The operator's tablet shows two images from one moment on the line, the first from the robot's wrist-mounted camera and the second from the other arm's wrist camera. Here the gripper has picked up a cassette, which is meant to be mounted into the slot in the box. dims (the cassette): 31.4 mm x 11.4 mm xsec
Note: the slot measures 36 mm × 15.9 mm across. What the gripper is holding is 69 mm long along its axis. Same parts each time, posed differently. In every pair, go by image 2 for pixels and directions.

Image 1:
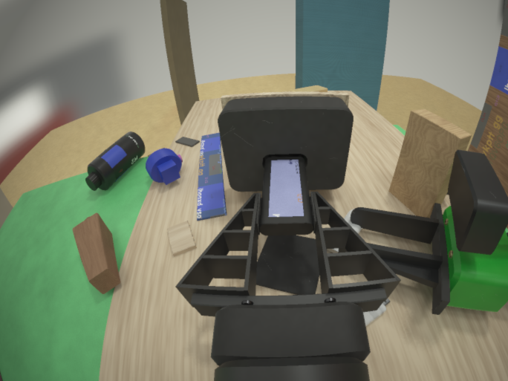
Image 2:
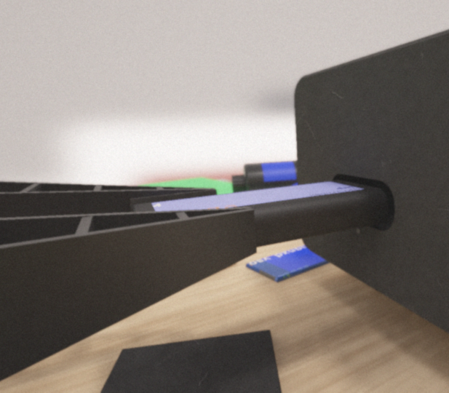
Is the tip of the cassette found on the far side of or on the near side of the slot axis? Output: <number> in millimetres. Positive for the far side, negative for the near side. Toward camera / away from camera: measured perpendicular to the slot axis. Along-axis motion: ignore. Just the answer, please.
0.0
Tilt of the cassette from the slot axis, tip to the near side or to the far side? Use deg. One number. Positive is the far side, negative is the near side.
0
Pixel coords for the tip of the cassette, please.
[358, 200]
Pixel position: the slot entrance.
[358, 200]
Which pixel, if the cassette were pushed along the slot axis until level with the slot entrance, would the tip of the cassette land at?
[358, 200]
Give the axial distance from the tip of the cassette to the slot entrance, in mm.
0.2 mm

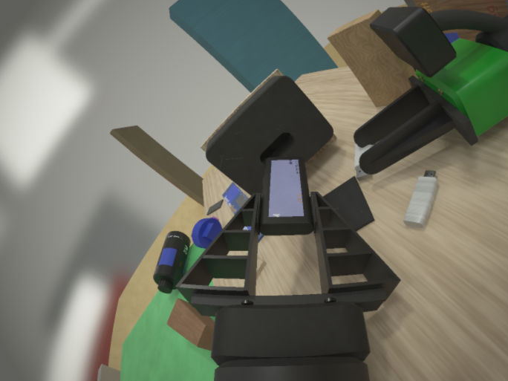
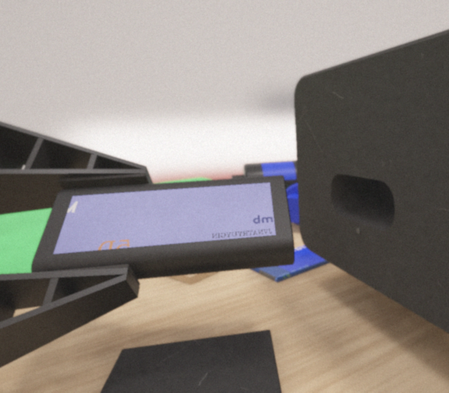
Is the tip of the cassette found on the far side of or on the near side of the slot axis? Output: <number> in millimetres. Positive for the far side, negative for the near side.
2.7
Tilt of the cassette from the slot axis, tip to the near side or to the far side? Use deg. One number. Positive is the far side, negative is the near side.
-18
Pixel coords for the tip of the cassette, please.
[288, 217]
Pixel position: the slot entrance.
[358, 200]
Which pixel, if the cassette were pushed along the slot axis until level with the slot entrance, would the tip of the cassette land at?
[355, 206]
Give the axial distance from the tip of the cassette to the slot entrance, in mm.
25.4 mm
